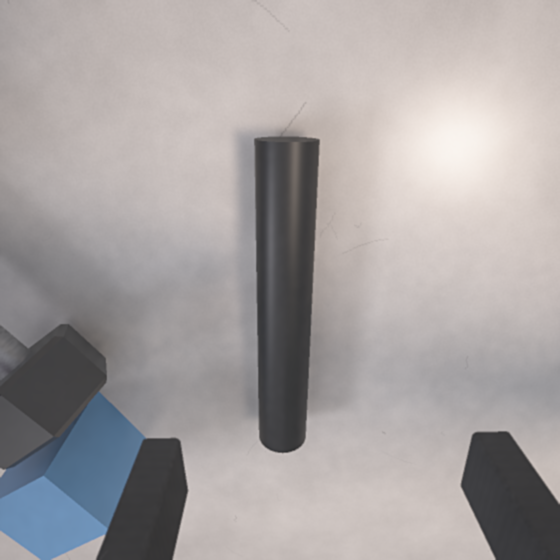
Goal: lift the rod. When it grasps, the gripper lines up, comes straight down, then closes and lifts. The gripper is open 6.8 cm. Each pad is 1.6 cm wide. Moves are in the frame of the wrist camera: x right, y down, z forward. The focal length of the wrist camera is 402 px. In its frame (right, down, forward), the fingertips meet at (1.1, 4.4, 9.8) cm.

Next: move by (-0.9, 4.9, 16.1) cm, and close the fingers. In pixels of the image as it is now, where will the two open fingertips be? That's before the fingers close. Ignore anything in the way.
(229, 426) and (335, 424)

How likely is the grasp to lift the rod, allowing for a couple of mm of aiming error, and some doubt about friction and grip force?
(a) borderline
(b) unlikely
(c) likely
c

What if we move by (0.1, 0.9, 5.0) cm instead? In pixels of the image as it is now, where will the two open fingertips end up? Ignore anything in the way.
(220, 428) and (406, 424)

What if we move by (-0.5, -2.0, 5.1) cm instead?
(204, 347) and (387, 343)
